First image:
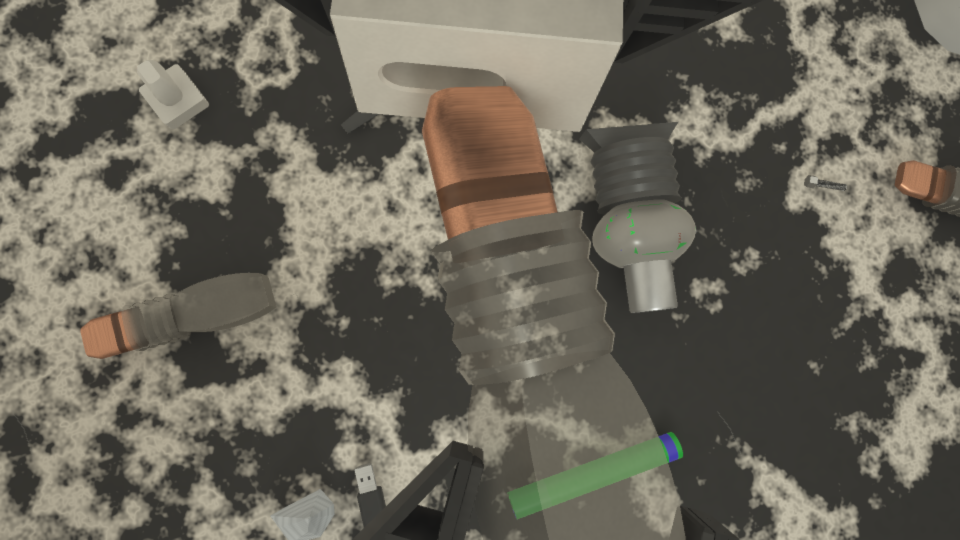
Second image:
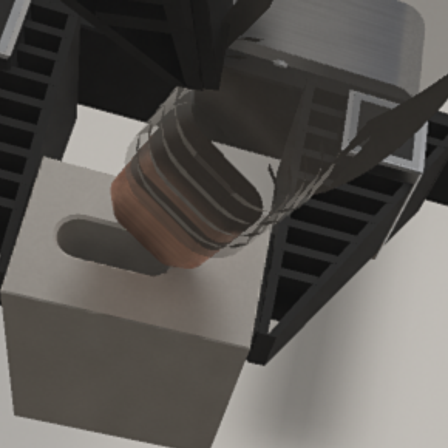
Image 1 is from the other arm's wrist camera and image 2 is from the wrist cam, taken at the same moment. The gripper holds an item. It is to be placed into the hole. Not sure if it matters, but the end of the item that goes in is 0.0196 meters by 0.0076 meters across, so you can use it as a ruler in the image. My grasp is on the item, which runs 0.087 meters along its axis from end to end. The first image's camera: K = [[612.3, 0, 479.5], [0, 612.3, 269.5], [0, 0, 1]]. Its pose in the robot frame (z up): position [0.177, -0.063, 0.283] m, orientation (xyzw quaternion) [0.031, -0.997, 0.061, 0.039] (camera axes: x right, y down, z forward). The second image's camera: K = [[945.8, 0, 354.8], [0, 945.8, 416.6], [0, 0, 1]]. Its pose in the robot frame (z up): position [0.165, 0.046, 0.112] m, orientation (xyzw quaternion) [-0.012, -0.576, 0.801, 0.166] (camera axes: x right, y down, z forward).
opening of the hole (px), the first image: [442, 81]
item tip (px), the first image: [471, 94]
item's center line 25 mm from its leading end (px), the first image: [509, 246]
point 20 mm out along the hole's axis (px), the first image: [431, 196]
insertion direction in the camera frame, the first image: [0.07, -0.97, 0.23]
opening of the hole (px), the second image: [115, 245]
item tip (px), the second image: [149, 231]
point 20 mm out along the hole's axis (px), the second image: [122, 174]
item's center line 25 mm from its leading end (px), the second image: [209, 174]
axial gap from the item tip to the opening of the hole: 3.2 mm
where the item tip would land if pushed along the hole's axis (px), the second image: [147, 241]
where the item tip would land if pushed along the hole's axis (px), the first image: [473, 76]

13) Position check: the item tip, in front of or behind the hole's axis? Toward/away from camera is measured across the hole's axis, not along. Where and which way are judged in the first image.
in front

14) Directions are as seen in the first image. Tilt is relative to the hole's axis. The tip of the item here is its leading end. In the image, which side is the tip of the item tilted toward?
Left

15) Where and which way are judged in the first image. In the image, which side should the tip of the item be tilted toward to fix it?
Right

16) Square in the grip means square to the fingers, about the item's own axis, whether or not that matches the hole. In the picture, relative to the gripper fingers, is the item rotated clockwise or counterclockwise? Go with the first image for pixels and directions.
It's rotated clockwise.

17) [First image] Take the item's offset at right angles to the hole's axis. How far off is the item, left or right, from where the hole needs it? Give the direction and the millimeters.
4.9 mm right

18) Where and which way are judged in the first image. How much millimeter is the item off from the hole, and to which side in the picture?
4.9 mm to the right

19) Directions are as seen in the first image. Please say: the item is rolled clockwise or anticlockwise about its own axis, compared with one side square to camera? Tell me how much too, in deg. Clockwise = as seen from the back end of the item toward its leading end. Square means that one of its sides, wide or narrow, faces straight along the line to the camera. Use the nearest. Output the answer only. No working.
32.8 deg clockwise

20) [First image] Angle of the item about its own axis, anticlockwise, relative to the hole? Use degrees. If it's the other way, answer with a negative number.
-24.7

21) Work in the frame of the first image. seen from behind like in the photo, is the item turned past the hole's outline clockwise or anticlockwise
clockwise

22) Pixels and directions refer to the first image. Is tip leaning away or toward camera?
toward

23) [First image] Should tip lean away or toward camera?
away
